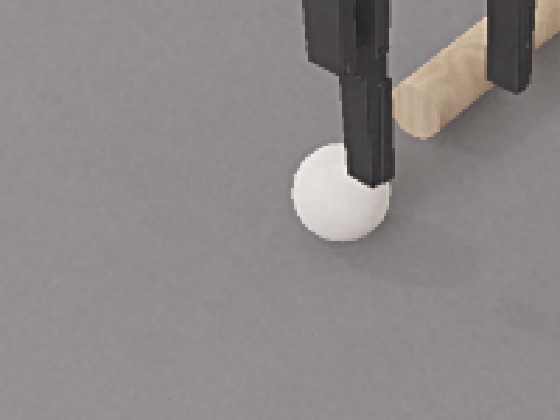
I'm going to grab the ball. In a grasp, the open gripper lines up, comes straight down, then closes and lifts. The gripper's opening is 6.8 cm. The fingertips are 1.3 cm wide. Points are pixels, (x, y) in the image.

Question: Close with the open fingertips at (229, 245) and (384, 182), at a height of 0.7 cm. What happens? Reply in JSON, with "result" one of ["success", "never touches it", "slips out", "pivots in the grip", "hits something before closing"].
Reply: {"result": "success"}
